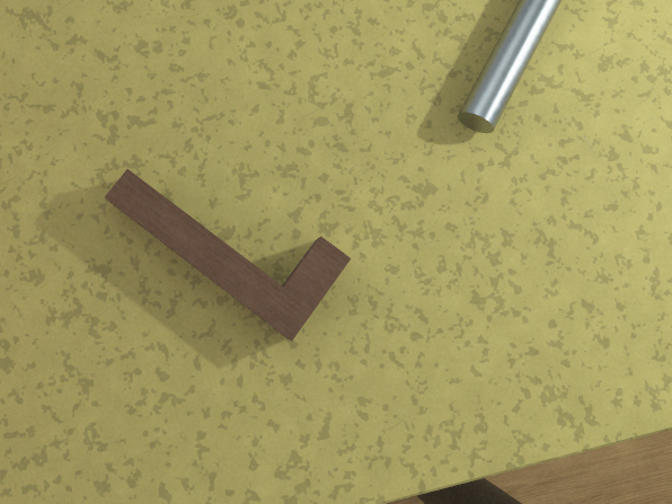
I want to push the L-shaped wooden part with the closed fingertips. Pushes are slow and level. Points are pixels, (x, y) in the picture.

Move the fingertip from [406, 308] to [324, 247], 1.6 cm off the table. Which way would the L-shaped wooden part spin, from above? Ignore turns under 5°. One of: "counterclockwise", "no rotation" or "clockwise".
counterclockwise
